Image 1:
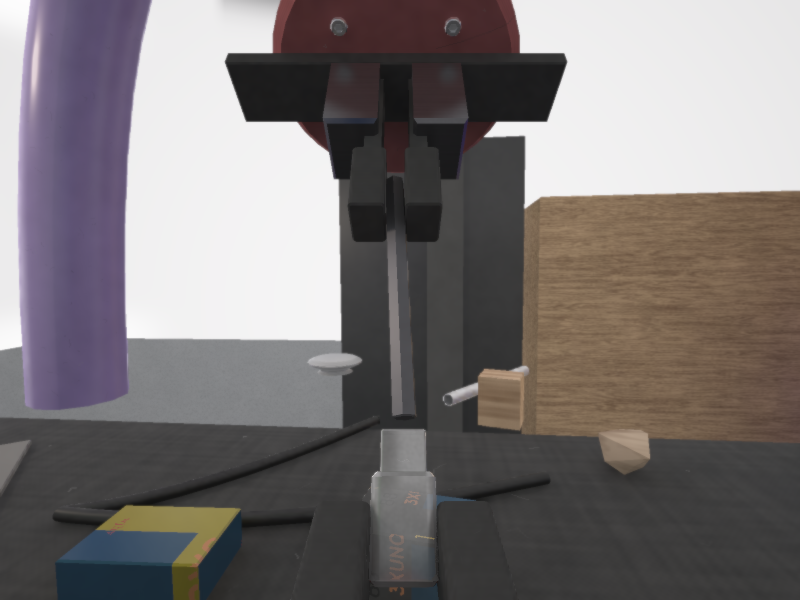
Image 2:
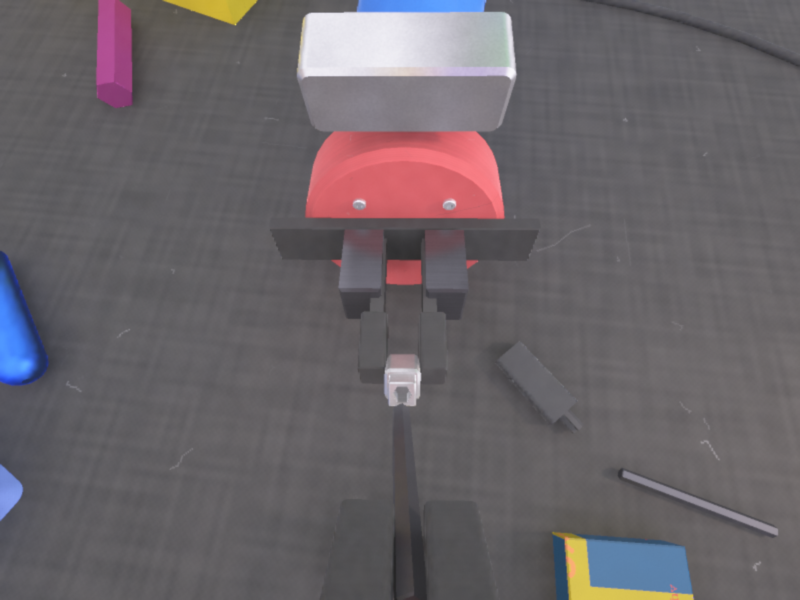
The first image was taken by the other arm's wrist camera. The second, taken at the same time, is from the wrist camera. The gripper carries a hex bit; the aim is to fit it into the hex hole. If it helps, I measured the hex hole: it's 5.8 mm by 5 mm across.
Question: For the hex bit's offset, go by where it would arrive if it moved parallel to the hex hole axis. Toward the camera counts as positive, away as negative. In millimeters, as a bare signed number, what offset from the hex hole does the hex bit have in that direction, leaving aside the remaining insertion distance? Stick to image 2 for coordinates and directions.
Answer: -3.7
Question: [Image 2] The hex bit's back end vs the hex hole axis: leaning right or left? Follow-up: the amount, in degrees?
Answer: right, 2 deg
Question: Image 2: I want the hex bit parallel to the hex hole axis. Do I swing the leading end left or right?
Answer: right
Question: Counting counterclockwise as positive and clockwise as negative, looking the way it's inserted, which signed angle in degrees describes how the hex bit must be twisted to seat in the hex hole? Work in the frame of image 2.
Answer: -22°
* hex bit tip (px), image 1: (404, 418)
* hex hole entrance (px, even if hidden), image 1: (403, 432)
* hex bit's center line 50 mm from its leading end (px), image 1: (396, 221)
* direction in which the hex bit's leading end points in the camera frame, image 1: [0.04, 0.89, -0.46]
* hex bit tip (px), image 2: (400, 411)
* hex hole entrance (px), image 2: (402, 394)
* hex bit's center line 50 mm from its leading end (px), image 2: (407, 537)
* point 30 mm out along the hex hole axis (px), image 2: (400, 446)
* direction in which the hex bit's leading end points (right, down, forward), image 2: [-0.02, -0.17, 0.99]
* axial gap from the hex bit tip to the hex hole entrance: 3.4 mm
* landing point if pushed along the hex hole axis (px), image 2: (401, 406)
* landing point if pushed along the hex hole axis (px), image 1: (404, 435)
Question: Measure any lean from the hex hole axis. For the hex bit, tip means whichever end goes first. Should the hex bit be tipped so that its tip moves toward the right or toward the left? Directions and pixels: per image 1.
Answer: Its tip should move toward the left.
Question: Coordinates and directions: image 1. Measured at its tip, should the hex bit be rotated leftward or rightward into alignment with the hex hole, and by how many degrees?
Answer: Leftward, 2°
